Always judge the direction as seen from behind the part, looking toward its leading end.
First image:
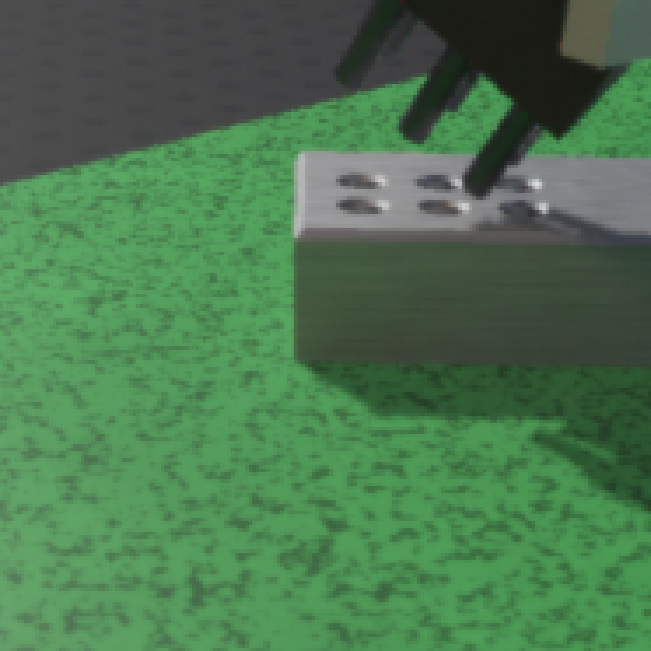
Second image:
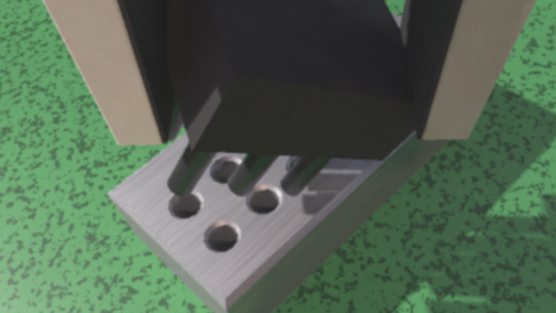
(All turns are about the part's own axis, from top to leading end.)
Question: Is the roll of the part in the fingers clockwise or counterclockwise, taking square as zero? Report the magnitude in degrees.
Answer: counterclockwise, 20°
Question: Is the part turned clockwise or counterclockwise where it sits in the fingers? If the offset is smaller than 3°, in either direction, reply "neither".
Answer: counterclockwise
